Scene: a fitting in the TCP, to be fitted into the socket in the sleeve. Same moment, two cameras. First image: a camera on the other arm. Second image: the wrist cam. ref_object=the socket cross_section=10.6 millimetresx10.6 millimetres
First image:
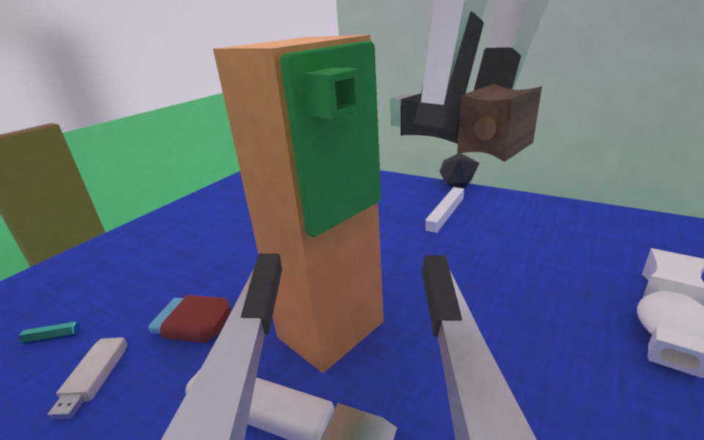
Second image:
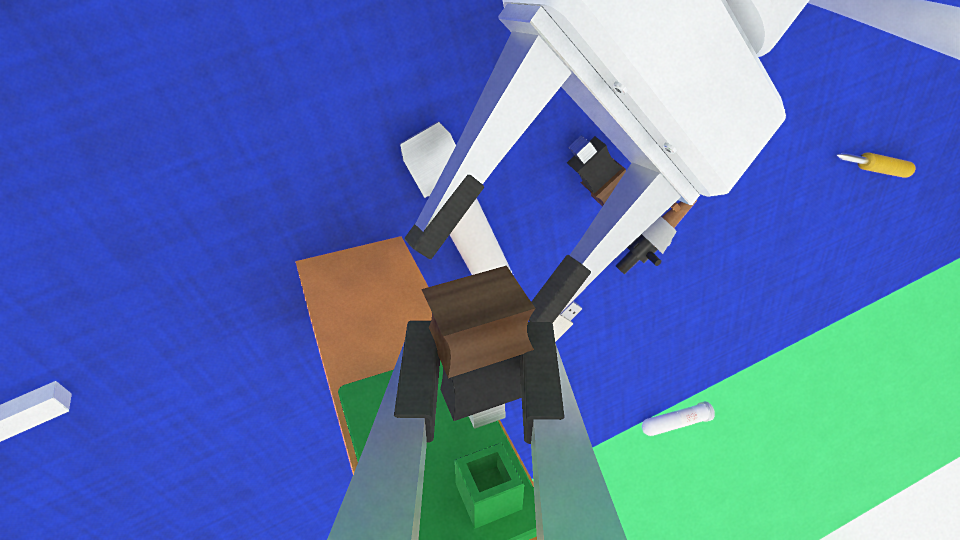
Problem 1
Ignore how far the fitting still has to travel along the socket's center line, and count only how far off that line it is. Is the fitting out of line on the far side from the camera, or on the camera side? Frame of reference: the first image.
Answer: On the far side from the camera, 1.0 mm.
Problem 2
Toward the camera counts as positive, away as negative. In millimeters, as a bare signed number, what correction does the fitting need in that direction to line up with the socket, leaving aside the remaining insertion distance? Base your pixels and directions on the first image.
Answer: 1.0
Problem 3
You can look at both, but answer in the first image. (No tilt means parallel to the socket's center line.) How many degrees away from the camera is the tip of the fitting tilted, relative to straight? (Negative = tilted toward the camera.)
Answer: -2°
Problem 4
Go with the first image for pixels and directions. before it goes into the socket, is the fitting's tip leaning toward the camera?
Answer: yes
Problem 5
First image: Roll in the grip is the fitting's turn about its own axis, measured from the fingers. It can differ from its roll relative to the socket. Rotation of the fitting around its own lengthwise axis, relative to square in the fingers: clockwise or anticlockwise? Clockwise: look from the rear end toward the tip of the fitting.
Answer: Anticlockwise
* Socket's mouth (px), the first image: (345, 93)
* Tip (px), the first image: (397, 109)
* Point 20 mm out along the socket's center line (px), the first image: (385, 97)
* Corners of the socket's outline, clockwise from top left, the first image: (334, 81), (354, 77), (355, 104), (337, 110)
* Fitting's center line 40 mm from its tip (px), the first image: (511, 121)
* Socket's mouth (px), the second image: (488, 471)
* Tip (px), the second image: (483, 411)
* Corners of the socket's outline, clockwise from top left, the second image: (466, 463), (497, 451), (511, 479), (479, 492)
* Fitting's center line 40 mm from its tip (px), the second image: (477, 309)
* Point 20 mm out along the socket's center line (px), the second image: (489, 432)
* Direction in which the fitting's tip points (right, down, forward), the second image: [0.04, 0.76, 0.64]
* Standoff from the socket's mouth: 25.4 mm
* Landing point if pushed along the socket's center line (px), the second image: (483, 461)
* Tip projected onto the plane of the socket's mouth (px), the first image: (346, 103)
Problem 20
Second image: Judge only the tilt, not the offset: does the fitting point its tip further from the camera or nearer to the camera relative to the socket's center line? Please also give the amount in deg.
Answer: Further, 1°
